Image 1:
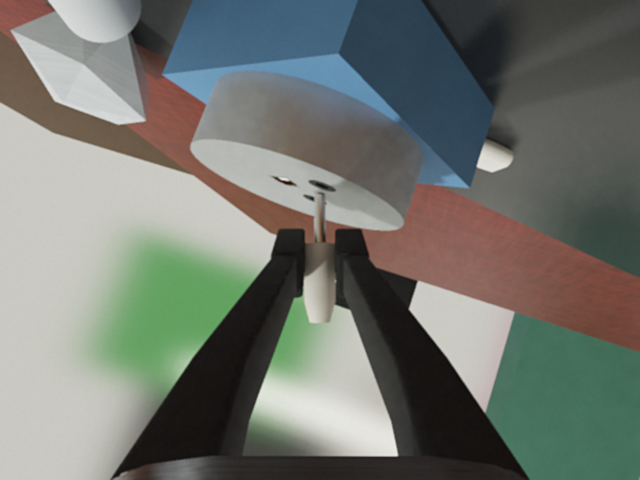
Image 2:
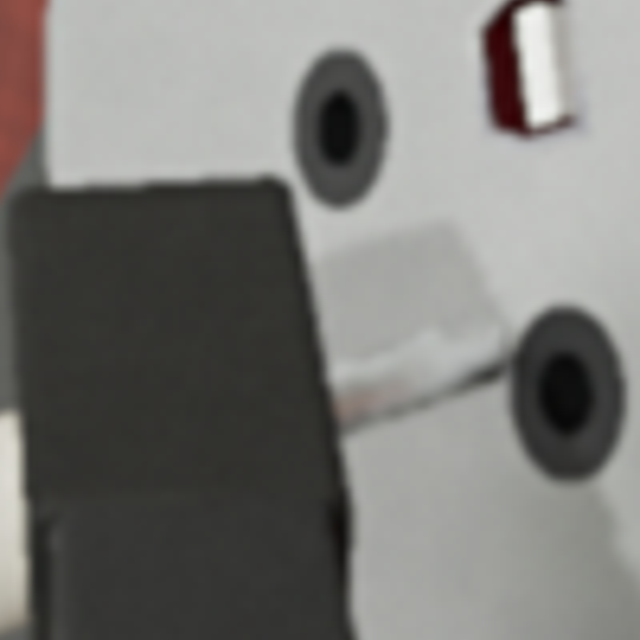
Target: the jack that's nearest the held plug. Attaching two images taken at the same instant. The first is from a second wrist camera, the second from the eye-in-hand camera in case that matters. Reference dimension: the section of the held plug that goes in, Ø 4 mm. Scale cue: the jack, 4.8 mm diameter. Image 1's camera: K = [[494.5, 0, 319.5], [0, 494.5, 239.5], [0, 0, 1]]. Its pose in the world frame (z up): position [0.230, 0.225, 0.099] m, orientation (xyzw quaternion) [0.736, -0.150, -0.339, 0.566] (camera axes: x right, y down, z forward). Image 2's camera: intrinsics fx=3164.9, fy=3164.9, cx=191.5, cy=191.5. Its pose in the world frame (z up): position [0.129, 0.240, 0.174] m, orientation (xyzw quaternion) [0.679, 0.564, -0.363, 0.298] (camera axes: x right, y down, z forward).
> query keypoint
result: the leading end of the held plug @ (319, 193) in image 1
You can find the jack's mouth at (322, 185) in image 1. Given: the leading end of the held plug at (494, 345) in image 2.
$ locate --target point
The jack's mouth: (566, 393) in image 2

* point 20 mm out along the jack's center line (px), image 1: (302, 240)
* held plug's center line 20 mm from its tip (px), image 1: (319, 250)
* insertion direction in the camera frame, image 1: [0.33, -0.94, 0.13]
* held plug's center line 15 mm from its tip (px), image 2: (263, 429)
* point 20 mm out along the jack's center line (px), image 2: (271, 405)
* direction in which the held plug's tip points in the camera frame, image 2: [0.87, -0.28, 0.40]
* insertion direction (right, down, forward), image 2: [0.83, 0.01, 0.56]
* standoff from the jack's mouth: 2 mm
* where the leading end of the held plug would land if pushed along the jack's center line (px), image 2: (517, 344)
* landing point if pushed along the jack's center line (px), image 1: (321, 189)
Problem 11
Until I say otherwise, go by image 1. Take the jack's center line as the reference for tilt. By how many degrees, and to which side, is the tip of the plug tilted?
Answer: 19° to the left
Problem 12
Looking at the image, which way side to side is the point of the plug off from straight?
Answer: Left
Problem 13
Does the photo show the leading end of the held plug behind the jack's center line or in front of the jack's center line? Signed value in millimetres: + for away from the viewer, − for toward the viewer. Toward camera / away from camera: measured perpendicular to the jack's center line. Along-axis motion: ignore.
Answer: 5
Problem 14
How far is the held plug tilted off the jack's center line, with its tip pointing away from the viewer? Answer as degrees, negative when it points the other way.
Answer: 2
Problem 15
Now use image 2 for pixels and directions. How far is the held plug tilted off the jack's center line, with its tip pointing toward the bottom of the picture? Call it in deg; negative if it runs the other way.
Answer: -16
